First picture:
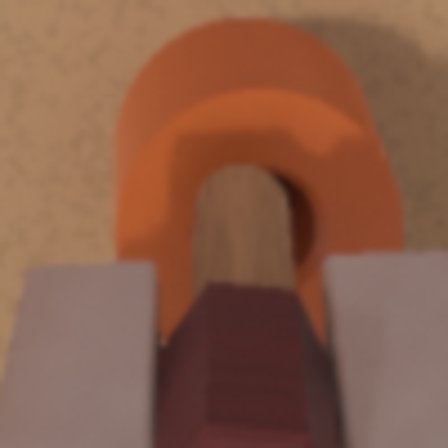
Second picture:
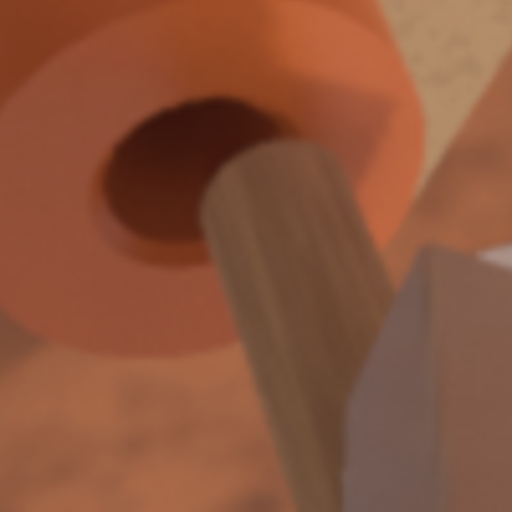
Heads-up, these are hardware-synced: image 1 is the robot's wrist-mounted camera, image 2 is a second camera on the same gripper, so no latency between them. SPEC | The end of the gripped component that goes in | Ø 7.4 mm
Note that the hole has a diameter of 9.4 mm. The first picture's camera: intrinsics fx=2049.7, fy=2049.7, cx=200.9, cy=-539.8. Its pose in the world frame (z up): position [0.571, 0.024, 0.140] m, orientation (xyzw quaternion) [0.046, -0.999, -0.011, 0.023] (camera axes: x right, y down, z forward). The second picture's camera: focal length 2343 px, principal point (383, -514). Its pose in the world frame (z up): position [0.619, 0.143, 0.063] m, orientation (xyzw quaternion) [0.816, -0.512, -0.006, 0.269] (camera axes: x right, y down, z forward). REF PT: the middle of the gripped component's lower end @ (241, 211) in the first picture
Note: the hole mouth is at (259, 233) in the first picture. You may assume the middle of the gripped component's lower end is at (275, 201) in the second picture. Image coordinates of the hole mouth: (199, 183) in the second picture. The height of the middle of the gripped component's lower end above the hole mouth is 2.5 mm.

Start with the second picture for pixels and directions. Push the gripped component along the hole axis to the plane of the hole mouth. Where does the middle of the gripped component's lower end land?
(263, 165)

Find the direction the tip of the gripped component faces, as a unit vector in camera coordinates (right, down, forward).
[-0.29, -0.40, 0.87]

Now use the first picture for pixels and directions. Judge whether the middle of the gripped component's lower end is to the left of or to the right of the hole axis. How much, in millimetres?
left, 1.2 mm

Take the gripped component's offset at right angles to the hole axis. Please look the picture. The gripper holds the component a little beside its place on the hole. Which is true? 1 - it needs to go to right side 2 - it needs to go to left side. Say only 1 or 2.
1

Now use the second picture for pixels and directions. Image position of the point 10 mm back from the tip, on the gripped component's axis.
(330, 348)

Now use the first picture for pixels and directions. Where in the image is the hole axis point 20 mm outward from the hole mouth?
(280, 345)

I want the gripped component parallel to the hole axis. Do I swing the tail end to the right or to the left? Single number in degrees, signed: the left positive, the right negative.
-3

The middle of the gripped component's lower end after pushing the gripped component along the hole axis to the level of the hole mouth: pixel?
(239, 198)

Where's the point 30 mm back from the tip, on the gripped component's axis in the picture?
(246, 391)

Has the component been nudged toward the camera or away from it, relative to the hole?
Toward it

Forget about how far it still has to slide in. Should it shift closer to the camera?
No
